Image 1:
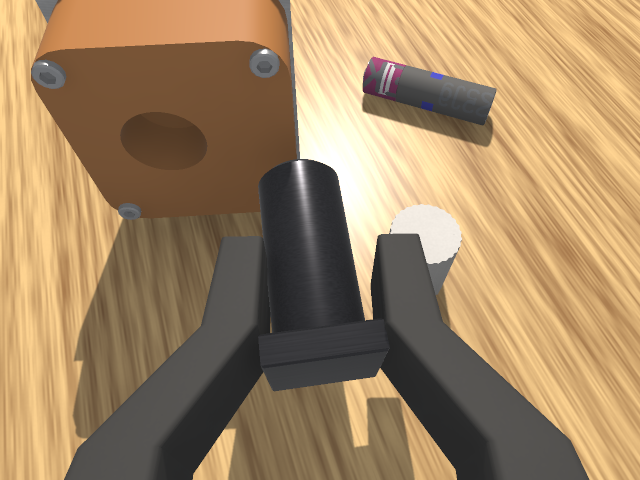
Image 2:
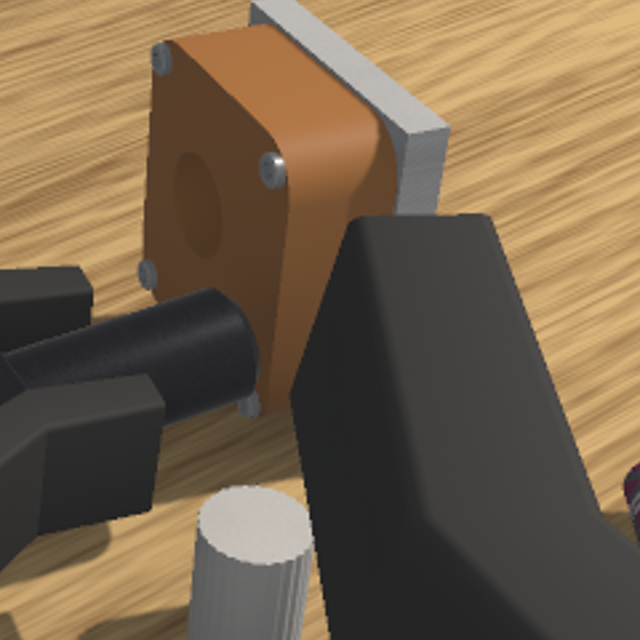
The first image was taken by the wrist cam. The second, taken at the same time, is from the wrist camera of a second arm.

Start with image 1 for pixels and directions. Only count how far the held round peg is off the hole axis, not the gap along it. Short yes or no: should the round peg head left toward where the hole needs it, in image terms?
Yes

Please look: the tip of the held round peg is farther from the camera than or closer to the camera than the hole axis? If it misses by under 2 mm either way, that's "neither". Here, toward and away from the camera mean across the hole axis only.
neither

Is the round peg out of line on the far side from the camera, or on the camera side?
On the far side from the camera, 1 mm.

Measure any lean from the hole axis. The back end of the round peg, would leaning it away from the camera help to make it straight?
No

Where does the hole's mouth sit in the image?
(164, 143)

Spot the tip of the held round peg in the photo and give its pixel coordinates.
(297, 178)

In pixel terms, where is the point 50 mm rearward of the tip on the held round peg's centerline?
(324, 365)

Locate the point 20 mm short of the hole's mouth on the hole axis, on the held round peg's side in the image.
(156, 205)

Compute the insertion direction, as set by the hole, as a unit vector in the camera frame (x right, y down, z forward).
[-0.07, -0.85, 0.53]

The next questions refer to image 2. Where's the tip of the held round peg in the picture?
(234, 340)

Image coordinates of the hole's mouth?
(197, 205)

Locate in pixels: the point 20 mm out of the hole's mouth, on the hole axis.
(103, 223)

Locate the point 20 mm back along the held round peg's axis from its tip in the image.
(137, 373)

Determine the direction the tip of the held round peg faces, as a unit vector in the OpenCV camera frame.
[0.93, -0.28, 0.26]

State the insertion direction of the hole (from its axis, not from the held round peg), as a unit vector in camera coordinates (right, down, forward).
[0.95, -0.18, 0.24]

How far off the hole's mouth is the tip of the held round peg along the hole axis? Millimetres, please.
8 mm

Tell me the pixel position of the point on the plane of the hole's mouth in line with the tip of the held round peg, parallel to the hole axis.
(275, 331)

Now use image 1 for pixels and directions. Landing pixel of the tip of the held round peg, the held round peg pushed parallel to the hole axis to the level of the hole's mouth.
(296, 155)

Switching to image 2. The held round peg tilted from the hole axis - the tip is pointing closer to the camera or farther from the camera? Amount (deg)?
Farther, 1 degree

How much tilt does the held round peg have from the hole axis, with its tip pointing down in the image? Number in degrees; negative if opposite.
-6
